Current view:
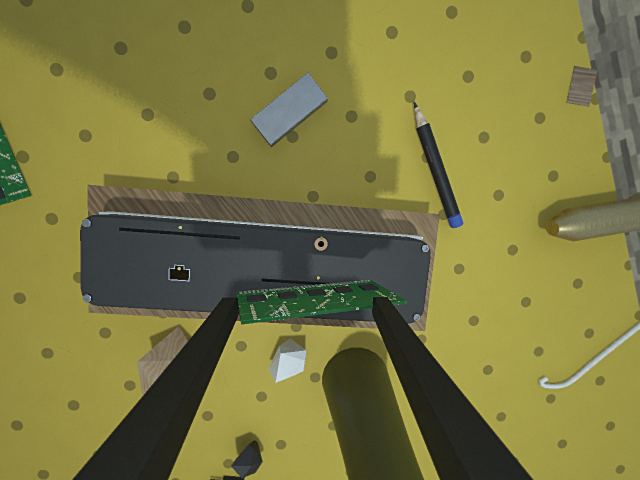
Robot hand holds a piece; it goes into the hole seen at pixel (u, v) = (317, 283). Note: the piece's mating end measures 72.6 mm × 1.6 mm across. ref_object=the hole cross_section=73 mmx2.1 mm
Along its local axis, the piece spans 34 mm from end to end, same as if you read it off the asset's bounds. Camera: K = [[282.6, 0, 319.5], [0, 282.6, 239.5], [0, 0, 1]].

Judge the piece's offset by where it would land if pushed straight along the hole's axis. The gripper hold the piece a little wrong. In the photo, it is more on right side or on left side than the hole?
Left side

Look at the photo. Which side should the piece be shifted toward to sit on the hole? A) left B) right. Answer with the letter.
B

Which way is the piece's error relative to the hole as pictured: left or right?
Left

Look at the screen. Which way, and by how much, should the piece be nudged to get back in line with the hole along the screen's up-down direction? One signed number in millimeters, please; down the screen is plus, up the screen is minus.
+8.2 mm

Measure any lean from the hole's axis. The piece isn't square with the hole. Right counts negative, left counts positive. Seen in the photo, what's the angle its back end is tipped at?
-16°

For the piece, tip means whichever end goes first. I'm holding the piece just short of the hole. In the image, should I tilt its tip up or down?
Down

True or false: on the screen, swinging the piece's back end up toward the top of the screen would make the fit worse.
False

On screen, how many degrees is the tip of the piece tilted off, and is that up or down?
2°, up

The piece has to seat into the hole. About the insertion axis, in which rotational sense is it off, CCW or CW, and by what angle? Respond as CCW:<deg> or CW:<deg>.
CCW:4

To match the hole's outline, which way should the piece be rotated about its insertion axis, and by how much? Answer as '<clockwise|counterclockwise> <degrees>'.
clockwise 4
